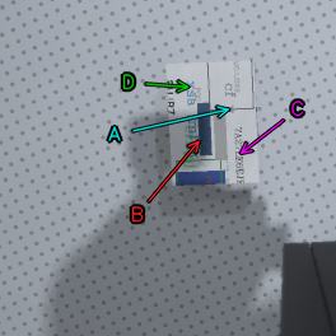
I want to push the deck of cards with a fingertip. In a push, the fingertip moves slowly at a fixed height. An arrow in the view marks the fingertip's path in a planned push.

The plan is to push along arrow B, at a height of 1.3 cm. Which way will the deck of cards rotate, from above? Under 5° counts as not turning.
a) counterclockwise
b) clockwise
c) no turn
a
